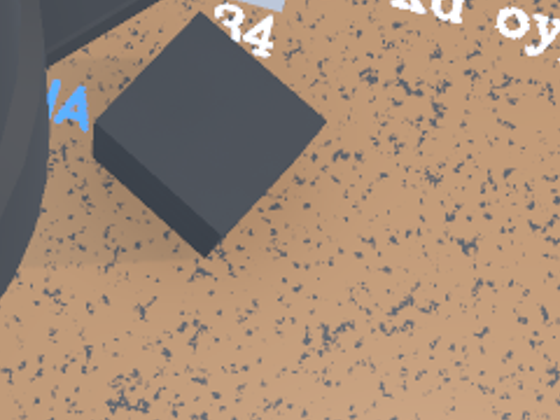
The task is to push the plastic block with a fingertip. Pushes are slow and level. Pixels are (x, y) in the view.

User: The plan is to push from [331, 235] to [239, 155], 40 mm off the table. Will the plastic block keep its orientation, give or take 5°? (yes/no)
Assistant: yes
